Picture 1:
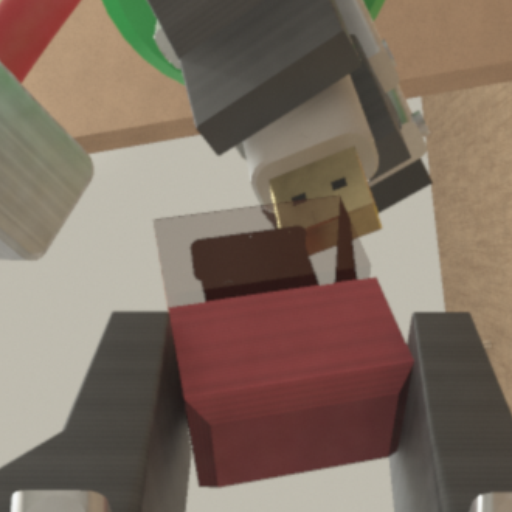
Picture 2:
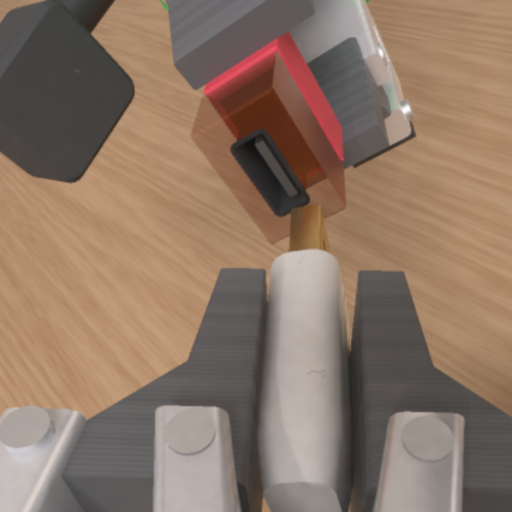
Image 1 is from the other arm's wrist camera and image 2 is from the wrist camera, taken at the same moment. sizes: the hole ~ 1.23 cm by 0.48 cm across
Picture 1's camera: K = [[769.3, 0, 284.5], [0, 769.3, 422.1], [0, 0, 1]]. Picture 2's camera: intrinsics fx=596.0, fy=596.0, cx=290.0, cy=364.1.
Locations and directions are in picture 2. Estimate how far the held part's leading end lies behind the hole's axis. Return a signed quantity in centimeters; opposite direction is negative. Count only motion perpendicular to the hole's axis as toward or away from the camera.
0.86
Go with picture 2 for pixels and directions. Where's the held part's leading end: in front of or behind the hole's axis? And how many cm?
0.86 cm behind
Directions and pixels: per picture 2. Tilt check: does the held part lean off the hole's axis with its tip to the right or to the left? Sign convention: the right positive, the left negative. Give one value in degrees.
0
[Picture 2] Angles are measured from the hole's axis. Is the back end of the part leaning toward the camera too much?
No
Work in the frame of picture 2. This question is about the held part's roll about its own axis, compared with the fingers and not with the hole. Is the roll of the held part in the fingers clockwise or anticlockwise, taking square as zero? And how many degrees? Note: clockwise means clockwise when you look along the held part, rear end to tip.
11° anticlockwise
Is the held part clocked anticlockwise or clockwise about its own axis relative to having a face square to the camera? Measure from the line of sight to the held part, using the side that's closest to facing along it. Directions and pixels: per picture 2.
anticlockwise
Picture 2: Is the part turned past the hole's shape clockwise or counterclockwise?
clockwise
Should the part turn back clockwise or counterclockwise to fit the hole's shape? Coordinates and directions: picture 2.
counterclockwise
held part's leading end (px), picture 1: (332, 234)
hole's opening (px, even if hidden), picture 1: (249, 253)
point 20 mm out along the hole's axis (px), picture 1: (222, 161)
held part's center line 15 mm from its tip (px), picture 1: (312, 161)
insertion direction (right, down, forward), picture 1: [0.21, 0.76, -0.62]
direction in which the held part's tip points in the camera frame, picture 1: [0.15, 0.80, -0.59]
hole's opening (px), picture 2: (271, 175)
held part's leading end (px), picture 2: (312, 237)
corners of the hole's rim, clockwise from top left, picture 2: (233, 148), (262, 132), (307, 200), (279, 214)
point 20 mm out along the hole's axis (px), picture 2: (263, 260)
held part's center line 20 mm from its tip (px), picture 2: (310, 336)
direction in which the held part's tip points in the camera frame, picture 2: [0.04, -0.79, 0.61]
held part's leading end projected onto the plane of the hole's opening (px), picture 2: (312, 227)
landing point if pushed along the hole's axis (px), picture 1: (337, 247)
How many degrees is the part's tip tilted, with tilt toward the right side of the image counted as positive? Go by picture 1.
-4°
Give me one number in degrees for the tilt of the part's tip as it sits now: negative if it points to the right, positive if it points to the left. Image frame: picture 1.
+4°
